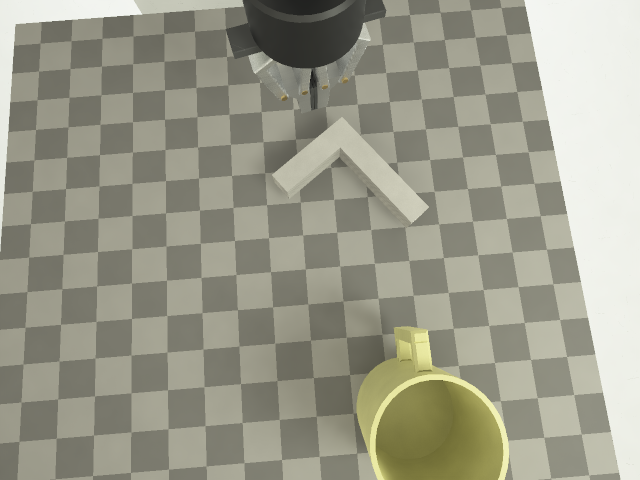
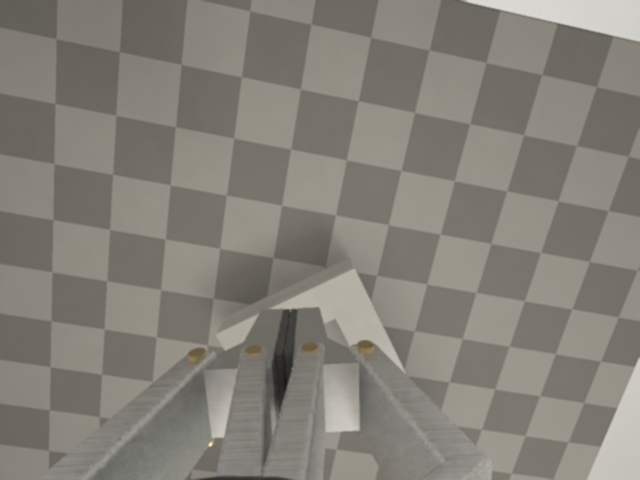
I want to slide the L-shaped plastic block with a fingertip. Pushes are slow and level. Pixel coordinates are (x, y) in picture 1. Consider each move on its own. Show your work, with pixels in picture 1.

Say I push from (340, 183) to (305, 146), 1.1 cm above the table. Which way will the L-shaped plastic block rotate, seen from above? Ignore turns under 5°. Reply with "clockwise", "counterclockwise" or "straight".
Center of mass: (350, 170)
Looking along the push, its line passes 1.6 cm left of the center of mass.
Pushing on the left turns it clockwise.
Answer: clockwise

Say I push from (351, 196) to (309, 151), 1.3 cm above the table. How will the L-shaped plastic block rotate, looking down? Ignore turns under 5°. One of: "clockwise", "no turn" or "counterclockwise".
Center of mass: (350, 170)
Looking along the push, its line passes 1.7 cm left of the center of mass.
Pushing on the left turns it clockwise.
Answer: clockwise

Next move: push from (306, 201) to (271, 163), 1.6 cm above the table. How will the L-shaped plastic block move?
Center of mass: (350, 170)
Looking along the push, its line passes 5.2 cm left of the center of mass.
Pushing on the left turns it clockwise.
Answer: It slides, and turns clockwise by about 30° (seen from above).

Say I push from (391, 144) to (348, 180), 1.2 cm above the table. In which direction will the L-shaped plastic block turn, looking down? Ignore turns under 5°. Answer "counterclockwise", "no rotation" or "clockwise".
Center of mass: (350, 170)
Looking along the push, its line passes 0.7 cm left of the center of mass.
Pushing on the left turns it clockwise.
Answer: clockwise

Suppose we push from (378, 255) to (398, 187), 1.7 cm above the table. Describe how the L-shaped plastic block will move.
Center of mass: (350, 170)
Looking along the push, its line passes 4.8 cm right of the center of mass.
Pushing on the right turns it counterclockwise.
Answer: It slides, and turns counterclockwise by about 25° (seen from above).

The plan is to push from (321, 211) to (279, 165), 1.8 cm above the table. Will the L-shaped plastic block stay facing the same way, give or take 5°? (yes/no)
Center of mass: (350, 170)
Looking along the push, its line passes 4.9 cm left of the center of mass.
Pushing on the left turns it clockwise.
Answer: no
